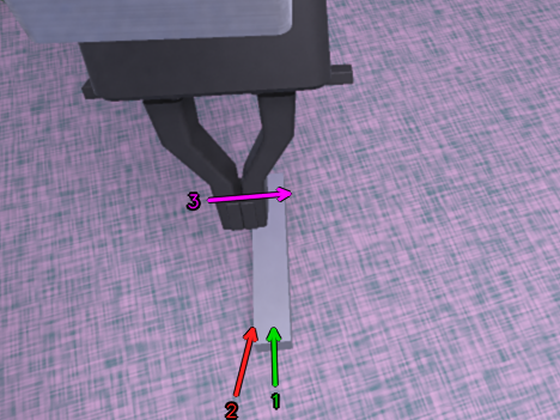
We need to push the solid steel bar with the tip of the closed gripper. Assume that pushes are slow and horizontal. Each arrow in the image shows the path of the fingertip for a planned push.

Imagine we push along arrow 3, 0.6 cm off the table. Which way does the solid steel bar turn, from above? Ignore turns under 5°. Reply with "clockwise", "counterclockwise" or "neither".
clockwise
